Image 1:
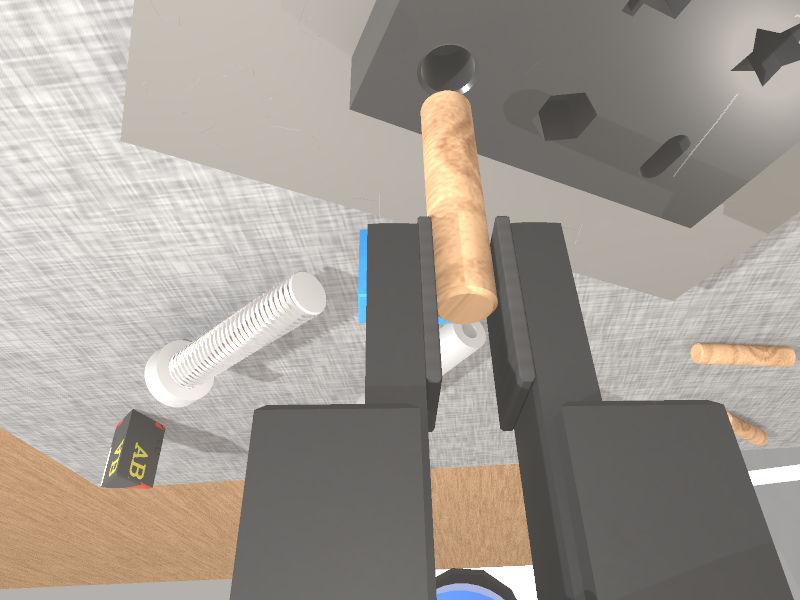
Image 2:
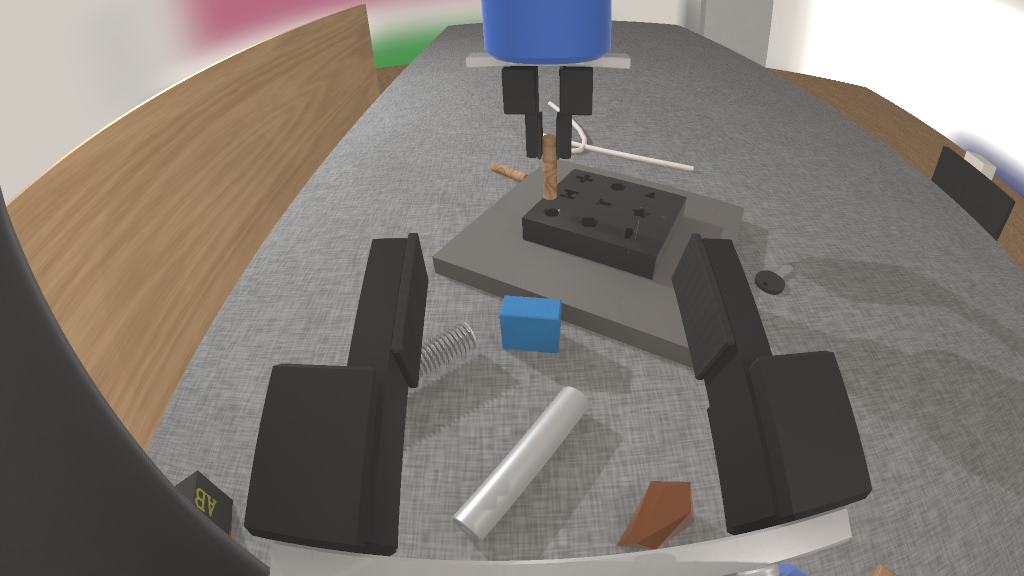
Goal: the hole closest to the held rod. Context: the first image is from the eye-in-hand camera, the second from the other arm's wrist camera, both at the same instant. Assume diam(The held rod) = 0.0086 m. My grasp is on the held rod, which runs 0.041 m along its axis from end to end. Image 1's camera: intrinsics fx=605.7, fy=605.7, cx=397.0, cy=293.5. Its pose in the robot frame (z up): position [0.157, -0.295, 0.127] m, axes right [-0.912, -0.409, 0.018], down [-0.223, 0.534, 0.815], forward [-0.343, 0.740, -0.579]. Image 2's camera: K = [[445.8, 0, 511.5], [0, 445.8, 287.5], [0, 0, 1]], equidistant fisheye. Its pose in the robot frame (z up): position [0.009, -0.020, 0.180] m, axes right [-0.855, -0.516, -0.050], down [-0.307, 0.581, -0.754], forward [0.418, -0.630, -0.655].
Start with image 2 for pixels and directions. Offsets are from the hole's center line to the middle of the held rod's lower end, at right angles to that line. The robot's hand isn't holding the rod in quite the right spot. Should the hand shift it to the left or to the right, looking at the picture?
It should shift it to the right.
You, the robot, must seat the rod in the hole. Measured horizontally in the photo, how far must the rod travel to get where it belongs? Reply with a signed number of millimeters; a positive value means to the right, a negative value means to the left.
+1.2 mm
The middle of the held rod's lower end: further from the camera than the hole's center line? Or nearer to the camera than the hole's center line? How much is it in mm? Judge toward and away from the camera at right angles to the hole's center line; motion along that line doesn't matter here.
Further, 0.1 mm
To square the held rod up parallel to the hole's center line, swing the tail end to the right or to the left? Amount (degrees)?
0.0°
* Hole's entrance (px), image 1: (448, 71)
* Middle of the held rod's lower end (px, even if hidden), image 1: (445, 109)
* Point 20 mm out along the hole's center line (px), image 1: (456, 146)
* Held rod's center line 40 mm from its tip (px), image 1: (464, 301)
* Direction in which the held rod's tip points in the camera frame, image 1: [-0.02, -0.82, 0.58]
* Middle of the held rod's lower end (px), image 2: (549, 197)
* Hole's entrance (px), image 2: (551, 211)
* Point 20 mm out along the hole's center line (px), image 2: (551, 184)
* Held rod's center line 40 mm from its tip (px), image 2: (549, 138)
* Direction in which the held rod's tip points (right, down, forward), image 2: [0.05, 0.75, 0.66]
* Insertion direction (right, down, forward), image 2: [0.05, 0.75, 0.66]
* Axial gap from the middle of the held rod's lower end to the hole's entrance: 10.7 mm
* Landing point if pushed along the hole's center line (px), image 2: (549, 211)
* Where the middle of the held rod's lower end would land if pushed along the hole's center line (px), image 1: (441, 71)
